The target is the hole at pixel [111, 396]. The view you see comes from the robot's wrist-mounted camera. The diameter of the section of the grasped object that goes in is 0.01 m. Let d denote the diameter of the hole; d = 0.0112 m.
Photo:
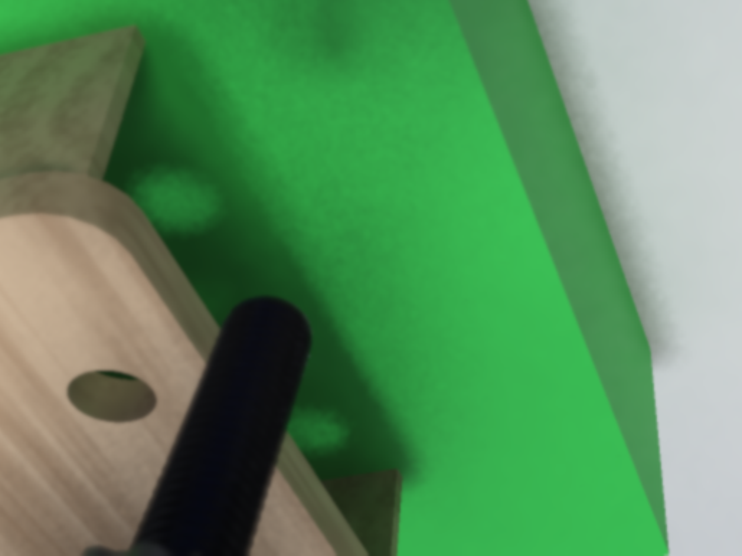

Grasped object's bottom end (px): (268, 333)
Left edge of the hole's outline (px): (66, 389)
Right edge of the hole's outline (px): (156, 403)
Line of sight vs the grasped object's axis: 33°
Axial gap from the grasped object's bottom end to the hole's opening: 11.7 mm
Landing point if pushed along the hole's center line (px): (282, 250)
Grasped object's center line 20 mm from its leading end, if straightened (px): (239, 501)
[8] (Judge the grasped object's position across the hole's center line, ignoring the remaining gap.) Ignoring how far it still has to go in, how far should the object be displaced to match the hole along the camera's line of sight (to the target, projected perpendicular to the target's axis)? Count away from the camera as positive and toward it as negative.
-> +33.6 mm
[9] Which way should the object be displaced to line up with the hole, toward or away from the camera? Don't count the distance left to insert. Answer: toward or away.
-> away
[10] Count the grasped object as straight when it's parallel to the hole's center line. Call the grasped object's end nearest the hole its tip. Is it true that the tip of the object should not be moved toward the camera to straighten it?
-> No
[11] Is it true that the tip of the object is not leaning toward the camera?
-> Yes
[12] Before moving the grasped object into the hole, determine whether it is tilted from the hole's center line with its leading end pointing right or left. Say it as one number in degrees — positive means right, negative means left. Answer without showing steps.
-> 7
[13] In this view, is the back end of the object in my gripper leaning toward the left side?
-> Yes
